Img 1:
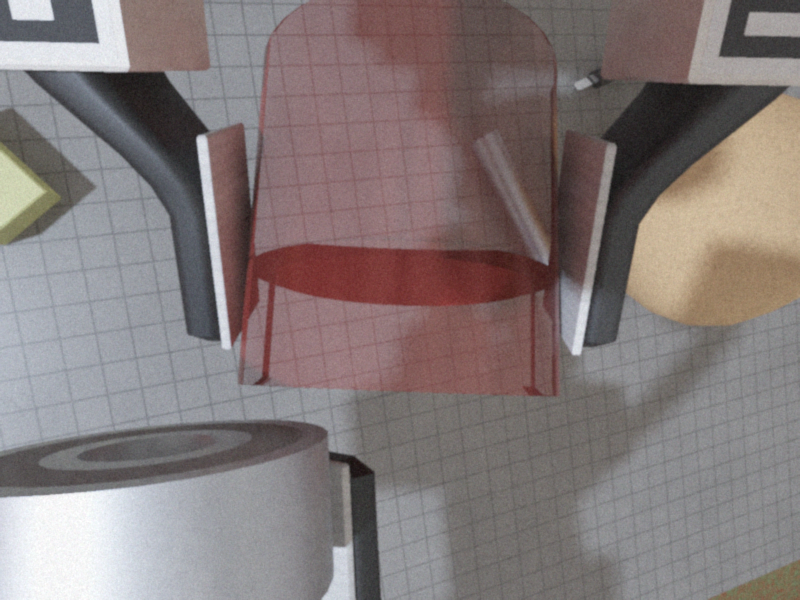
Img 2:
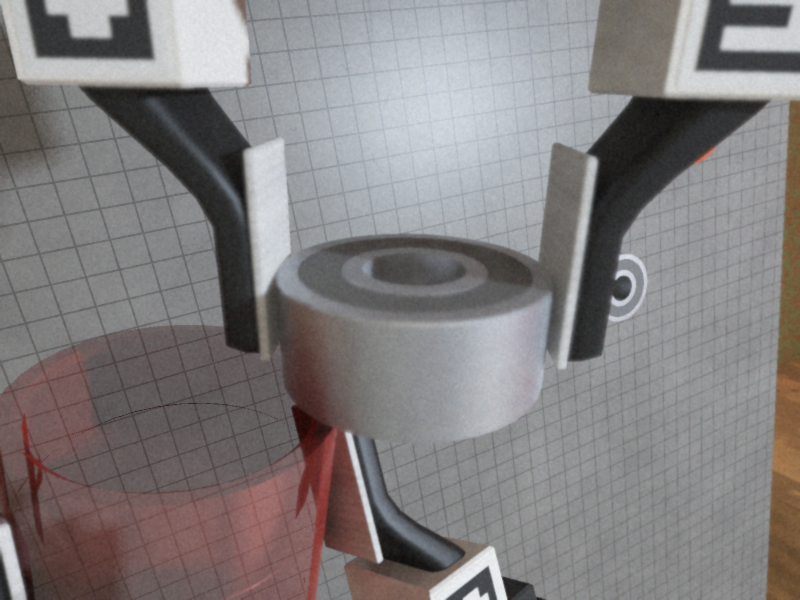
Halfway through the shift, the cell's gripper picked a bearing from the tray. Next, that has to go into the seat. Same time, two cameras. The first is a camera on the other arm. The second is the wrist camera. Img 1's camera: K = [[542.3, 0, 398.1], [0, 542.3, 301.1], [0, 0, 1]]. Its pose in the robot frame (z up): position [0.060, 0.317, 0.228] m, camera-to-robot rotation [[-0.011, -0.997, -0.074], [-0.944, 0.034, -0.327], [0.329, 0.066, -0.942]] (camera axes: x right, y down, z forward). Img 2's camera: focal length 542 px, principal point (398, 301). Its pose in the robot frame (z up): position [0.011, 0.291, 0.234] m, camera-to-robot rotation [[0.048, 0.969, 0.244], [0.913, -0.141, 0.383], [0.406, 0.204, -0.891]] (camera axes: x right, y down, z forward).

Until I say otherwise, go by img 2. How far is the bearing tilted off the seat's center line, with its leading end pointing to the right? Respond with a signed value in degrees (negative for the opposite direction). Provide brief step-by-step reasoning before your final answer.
Leading end at (411, 365)
10 mm back along its center line: (413, 304)
If it were straight, that would be at (422, 305)
The difference has a component of 8.4 px to the left
At about 6.76 px/mm, that's 8.4 / 6.76 = 1.2 mm
Its tail end leans asin(1.2 / 10) = 7° that way, so its leading end points to the right
Final answer: +7
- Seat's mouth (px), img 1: (398, 390)
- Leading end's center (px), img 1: (153, 446)
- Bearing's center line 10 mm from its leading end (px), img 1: (155, 539)
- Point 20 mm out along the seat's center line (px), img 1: (392, 532)
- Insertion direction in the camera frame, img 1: [0.04, -0.99, 0.15]
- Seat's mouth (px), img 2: (183, 392)
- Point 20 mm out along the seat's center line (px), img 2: (182, 263)
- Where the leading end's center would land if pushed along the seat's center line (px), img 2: (404, 404)
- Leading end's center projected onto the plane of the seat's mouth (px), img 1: (159, 382)
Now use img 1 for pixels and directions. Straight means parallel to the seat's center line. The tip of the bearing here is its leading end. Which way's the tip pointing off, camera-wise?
Toward the camera.
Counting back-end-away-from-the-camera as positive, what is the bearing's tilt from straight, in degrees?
4 degrees
